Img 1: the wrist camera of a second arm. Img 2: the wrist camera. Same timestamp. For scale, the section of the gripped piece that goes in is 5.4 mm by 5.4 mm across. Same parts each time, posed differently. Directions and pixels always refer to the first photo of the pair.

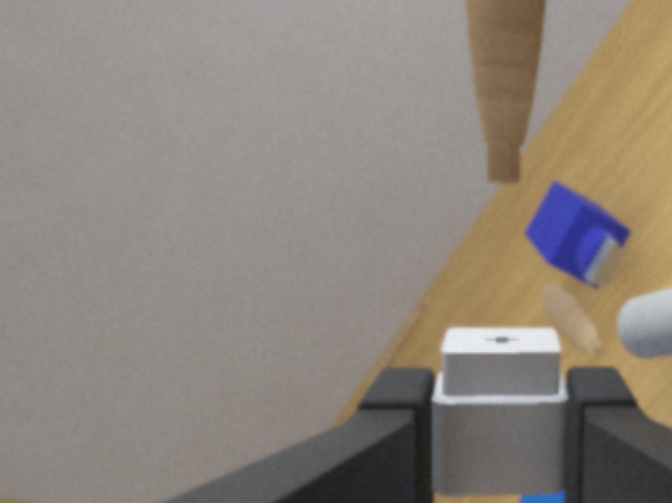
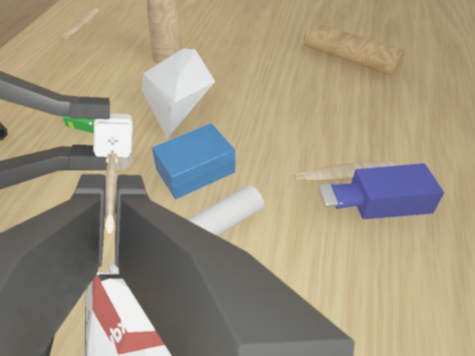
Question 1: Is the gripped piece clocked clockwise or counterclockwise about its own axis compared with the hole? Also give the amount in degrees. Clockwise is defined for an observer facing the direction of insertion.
0.0°
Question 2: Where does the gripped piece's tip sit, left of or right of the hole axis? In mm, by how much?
0.0 mm
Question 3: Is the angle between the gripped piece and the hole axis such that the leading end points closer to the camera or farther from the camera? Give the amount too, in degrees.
0.0°
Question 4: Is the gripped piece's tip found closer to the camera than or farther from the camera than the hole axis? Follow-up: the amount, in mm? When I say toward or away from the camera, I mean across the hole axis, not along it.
0.0 mm
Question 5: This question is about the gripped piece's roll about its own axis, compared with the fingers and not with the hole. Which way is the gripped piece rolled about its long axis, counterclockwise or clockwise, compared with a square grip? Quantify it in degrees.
0.0°

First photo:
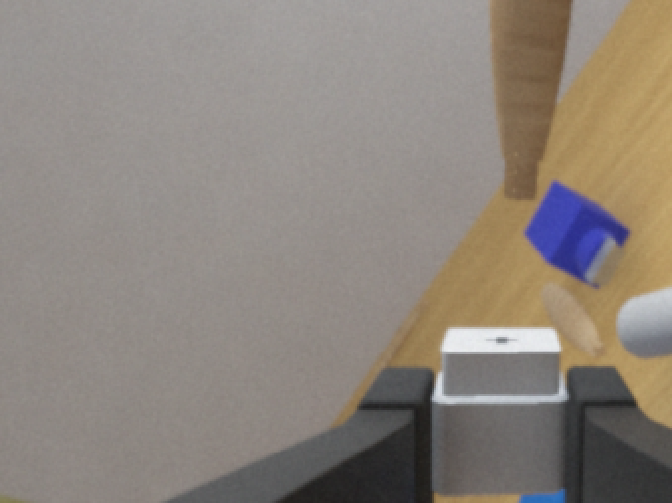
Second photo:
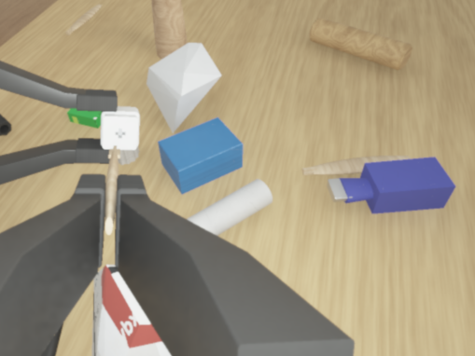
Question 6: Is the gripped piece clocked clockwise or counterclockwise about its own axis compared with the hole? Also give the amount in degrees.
0.0°
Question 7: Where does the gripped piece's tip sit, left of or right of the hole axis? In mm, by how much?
2.7 mm right
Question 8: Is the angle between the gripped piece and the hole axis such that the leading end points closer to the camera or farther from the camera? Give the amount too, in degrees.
1.1° farther
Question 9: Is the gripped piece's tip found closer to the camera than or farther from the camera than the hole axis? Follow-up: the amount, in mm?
2.8 mm closer
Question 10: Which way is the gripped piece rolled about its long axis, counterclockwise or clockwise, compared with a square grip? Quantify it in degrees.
0.0°
